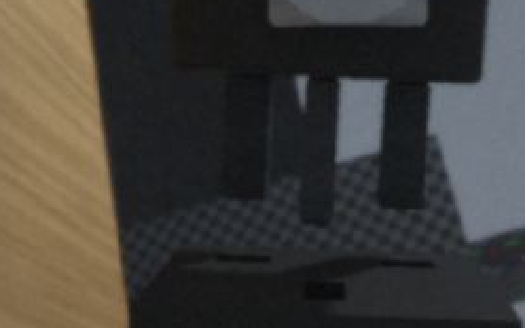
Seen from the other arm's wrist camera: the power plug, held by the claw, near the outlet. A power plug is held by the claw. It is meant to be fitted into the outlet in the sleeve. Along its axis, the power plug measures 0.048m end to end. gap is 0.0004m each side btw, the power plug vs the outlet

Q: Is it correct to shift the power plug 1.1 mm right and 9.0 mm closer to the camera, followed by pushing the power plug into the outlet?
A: Yes. It's already straight, so go ahead.
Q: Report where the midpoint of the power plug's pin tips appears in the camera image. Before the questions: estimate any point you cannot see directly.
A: (319, 212)
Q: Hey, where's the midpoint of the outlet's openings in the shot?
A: (325, 276)
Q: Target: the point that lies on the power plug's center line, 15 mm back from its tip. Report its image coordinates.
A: (325, 98)
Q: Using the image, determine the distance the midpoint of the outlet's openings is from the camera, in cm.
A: 11.6 cm
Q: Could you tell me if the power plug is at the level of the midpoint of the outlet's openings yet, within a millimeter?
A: no
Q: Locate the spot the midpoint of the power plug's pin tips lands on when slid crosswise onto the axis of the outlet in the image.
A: (327, 223)
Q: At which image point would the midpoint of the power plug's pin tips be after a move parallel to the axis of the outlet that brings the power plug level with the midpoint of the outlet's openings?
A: (317, 261)
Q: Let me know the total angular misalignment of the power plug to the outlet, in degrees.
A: 1
